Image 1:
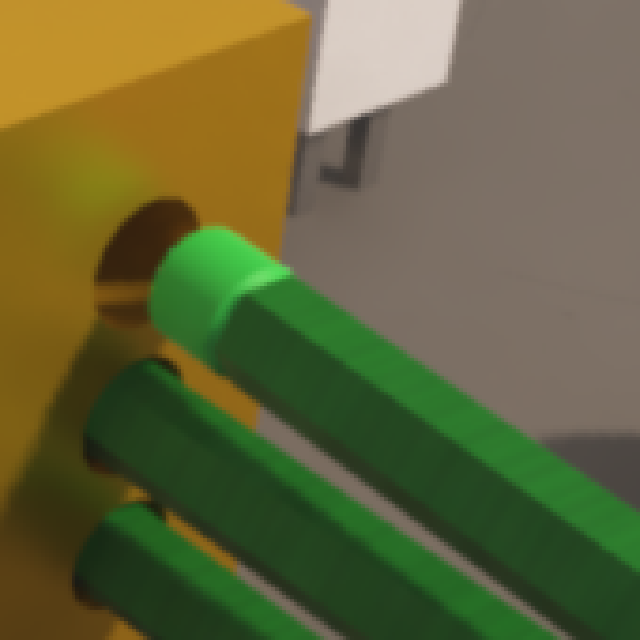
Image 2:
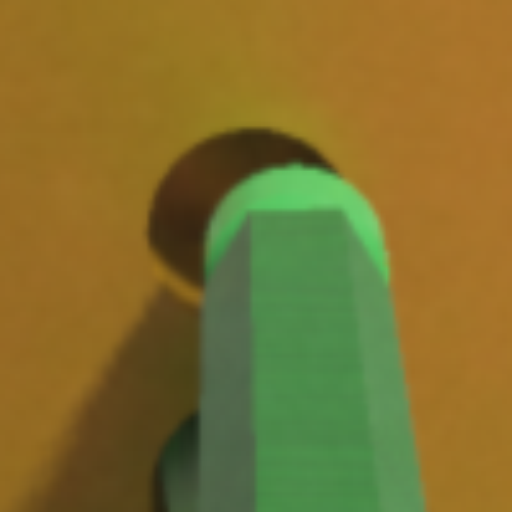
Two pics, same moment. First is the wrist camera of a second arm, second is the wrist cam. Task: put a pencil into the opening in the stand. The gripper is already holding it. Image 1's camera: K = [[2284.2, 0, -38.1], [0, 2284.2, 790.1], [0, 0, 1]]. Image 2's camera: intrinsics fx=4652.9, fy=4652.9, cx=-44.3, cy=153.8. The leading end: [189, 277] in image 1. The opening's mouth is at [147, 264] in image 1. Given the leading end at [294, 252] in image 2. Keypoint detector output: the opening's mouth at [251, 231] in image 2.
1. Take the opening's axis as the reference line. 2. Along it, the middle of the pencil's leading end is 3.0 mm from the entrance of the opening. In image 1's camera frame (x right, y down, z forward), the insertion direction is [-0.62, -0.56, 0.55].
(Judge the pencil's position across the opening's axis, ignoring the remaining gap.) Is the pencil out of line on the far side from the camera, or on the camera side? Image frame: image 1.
On the far side from the camera, 2.1 mm.

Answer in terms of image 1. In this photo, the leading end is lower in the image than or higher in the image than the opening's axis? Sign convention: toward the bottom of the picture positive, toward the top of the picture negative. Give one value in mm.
-0.9

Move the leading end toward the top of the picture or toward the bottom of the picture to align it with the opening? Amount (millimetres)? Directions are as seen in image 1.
down, 0.9 mm

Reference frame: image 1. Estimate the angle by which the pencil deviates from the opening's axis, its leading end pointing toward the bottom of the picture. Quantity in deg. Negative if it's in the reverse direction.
-2.3

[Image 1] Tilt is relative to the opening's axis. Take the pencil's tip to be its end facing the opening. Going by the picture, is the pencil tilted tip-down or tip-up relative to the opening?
tip-up

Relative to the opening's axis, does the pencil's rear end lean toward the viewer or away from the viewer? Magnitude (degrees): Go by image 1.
toward, 3.1°

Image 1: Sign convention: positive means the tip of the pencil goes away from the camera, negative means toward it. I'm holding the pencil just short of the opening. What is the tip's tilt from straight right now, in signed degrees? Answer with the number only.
3.1
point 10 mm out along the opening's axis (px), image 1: [226, 315]
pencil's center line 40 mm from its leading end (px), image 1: [518, 514]
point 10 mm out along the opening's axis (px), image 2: [264, 267]
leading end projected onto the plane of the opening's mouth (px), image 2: [290, 241]
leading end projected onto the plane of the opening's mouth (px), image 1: [165, 262]
